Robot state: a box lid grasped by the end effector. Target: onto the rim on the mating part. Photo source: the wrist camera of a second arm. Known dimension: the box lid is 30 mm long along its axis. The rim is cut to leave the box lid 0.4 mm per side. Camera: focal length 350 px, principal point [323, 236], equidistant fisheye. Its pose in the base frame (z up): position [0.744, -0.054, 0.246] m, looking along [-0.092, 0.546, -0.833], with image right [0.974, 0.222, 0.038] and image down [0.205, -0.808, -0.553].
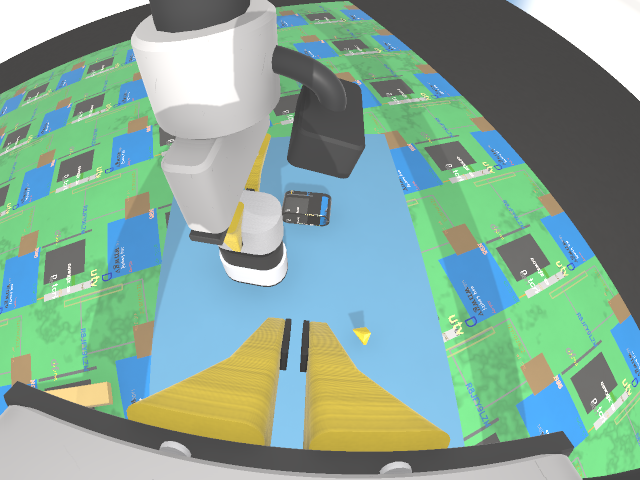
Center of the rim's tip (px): [249, 239]
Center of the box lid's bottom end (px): [247, 232]
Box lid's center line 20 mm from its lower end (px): [243, 217]
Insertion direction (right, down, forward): [-0.04, 0.55, 0.83]
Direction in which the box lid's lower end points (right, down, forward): [-0.04, 0.56, 0.83]
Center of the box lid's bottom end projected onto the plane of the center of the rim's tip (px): [249, 240]
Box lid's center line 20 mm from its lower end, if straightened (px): [243, 217]

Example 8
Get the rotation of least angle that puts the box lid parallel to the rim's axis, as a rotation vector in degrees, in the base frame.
[0, 0, 0]

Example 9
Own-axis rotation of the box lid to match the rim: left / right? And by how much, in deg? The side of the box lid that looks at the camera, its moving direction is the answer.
0°

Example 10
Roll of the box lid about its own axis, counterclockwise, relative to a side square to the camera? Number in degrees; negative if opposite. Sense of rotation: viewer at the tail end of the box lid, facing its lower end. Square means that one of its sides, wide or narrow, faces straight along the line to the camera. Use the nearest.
-27

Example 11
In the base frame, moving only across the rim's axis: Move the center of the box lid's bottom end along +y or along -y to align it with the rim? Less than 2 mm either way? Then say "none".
none

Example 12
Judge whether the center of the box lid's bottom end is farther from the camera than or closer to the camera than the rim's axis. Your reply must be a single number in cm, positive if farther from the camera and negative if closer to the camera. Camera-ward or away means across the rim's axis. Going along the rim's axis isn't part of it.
-0.03

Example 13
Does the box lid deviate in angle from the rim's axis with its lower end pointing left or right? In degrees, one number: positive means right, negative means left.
0

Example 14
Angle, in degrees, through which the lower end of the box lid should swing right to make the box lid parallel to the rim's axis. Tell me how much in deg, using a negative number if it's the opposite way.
0
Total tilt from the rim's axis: 0°
